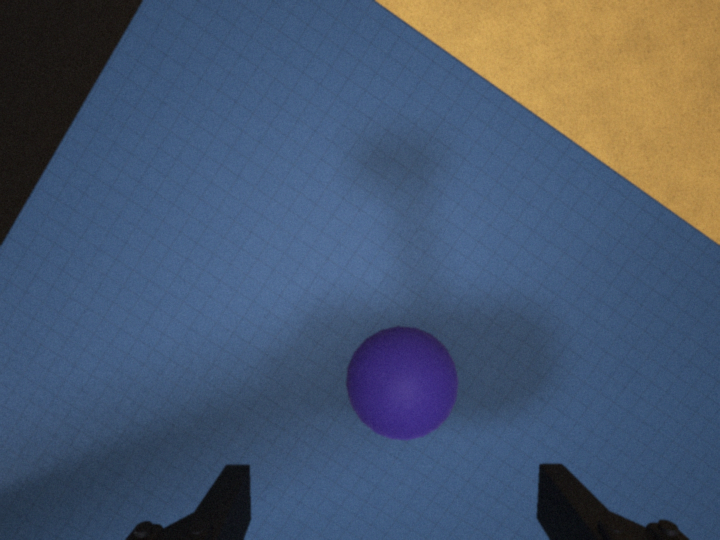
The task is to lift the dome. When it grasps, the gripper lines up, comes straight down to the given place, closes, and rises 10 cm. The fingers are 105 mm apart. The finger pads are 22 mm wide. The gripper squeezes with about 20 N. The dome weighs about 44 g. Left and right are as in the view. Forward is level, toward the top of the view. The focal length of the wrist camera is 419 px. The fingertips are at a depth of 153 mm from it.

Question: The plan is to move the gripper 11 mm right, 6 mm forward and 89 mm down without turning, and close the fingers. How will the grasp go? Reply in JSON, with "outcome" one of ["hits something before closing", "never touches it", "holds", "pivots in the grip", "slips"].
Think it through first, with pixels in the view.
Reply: Open fingertips: (308, 385) and (490, 385)
Their height above the table: 8 mm
Way in: clear.
The fingers overlap it by 25 mm from their tips.
Width at the pads: 63 mm
Once gripped, the pads press on it about 15° from head-on.
Weight: about 44 g
Center of mass: (403, 388), 0 mm horizontally from the middle of where it's gripped
The pads can hold that.
Answer: {"outcome": "holds"}

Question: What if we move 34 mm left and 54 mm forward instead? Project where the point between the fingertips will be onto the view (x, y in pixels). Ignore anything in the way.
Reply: (300, 347)

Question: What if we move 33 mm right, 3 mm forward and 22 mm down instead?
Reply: (469, 451)

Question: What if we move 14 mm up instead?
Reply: (397, 518)
